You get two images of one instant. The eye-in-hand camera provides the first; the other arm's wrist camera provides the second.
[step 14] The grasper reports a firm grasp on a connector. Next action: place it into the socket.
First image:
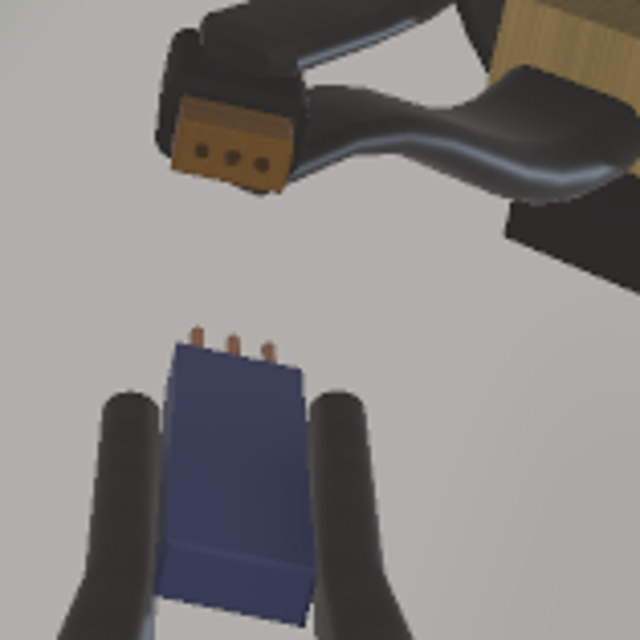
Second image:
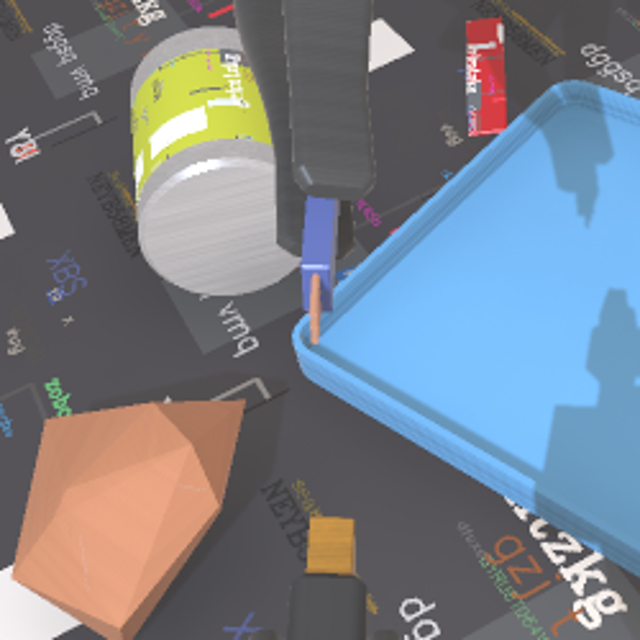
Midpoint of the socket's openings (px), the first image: (232, 158)
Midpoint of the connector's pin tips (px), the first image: (233, 341)
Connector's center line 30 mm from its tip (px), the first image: (234, 568)
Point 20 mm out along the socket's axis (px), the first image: (232, 249)
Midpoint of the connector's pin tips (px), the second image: (313, 328)
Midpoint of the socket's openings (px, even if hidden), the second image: (333, 539)
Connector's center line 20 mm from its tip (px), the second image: (323, 207)
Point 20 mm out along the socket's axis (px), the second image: (341, 384)
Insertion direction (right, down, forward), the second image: [-0.05, 0.73, -0.69]
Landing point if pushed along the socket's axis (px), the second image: (298, 534)
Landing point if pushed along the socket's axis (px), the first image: (232, 201)

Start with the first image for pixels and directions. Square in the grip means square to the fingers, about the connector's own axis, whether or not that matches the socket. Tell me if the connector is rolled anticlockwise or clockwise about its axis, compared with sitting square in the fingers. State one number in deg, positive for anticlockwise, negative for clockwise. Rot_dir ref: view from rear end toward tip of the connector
-13.0

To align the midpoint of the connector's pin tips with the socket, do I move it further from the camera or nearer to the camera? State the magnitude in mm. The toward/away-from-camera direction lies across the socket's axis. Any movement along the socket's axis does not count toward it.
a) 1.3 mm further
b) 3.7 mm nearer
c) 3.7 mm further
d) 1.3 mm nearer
b

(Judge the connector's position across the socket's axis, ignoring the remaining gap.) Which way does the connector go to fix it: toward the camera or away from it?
Toward the camera, 3.7 mm.

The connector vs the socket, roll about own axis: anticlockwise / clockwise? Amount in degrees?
0.0°

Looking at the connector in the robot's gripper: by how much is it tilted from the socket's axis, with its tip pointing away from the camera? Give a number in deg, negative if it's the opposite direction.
0.1
